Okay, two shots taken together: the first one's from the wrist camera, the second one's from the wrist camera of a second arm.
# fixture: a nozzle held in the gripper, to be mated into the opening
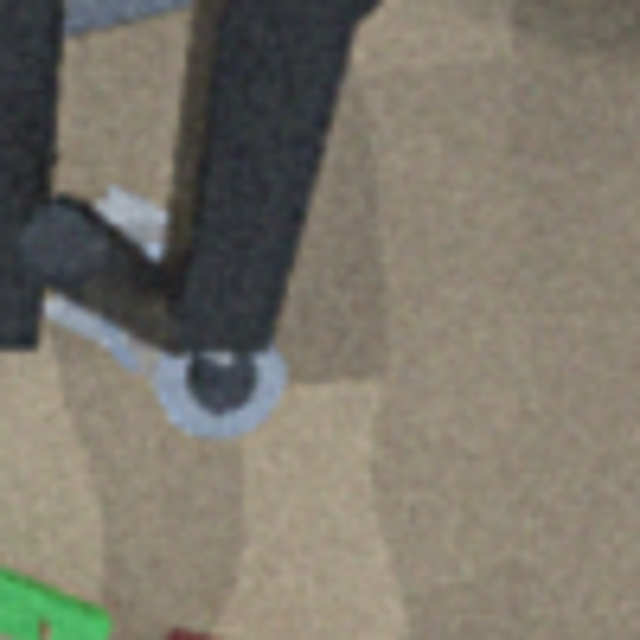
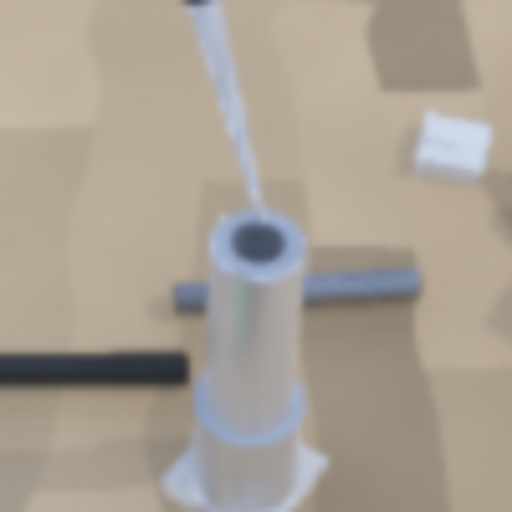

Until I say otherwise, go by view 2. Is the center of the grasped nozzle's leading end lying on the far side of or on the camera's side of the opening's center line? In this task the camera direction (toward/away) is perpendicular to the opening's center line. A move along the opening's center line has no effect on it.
far side
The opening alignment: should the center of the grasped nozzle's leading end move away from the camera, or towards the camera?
towards
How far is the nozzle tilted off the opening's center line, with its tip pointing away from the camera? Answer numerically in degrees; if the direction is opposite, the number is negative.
-19
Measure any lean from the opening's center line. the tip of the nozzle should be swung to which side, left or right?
left
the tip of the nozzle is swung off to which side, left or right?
right
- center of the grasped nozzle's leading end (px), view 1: [229, 358]
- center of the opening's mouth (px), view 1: [221, 377]
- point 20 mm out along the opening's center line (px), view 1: [256, 421]
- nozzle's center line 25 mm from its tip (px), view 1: [198, 337]
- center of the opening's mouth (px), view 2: [258, 242]
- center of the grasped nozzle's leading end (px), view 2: [262, 221]
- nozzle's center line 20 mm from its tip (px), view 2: [231, 107]
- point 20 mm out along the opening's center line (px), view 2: [263, 150]
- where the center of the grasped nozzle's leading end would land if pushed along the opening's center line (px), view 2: [262, 230]
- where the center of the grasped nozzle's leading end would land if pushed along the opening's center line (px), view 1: [225, 355]
